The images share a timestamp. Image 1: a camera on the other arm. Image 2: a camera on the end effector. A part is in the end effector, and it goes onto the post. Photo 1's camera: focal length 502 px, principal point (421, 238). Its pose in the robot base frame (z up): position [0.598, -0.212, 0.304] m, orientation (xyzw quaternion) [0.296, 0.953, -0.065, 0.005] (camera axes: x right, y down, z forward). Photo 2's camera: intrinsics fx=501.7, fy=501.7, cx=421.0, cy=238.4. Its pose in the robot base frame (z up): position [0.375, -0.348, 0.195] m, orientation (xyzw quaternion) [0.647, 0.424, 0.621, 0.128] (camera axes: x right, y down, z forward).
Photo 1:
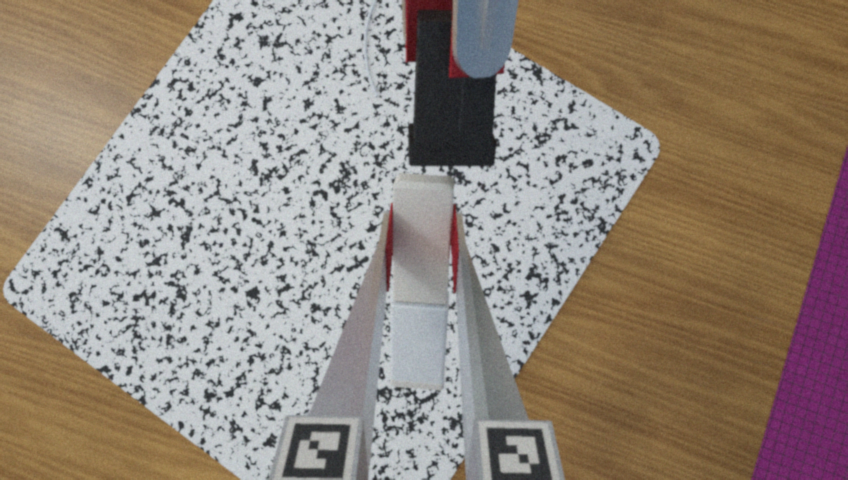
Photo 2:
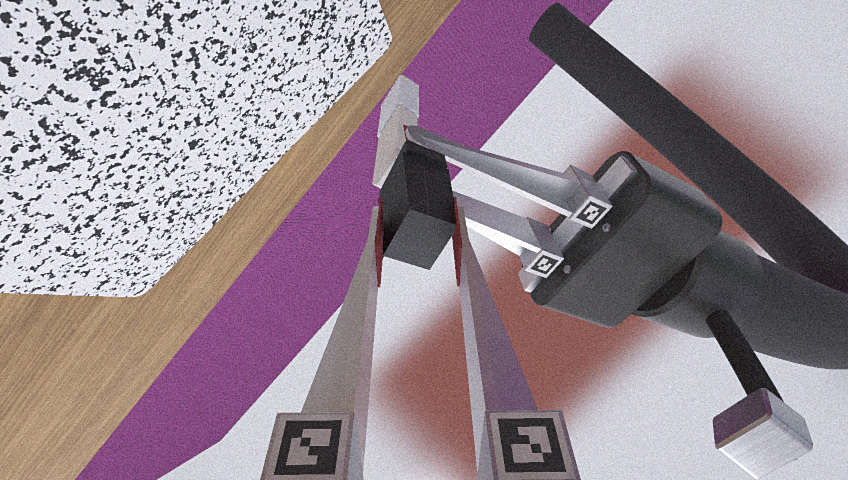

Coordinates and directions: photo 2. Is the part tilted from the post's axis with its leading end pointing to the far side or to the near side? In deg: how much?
near side, 3 degrees
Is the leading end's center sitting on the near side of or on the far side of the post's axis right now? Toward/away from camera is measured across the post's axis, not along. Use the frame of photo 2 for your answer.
near side
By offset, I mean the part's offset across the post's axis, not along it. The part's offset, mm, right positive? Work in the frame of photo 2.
8 mm
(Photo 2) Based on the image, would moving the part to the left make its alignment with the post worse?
No
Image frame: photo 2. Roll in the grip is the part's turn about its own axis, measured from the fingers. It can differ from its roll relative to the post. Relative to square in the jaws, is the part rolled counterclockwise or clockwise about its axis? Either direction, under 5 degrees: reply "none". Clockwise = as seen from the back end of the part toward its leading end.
clockwise
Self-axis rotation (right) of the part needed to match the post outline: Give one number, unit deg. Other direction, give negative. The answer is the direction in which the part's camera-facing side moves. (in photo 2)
7
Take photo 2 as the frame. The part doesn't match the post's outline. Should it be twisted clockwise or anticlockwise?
clockwise
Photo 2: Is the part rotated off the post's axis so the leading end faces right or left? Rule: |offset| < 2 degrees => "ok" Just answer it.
left
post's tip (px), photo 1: (424, 178)
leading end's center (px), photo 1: (449, 155)
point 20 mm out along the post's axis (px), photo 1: (426, 126)
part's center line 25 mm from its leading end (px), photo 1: (453, 85)
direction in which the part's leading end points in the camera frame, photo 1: [-0.02, 0.83, 0.55]
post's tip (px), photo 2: (394, 173)
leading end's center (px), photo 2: (411, 174)
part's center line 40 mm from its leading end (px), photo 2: (418, 230)
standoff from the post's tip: 11 mm
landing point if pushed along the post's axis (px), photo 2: (411, 163)
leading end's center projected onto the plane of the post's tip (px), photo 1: (448, 183)
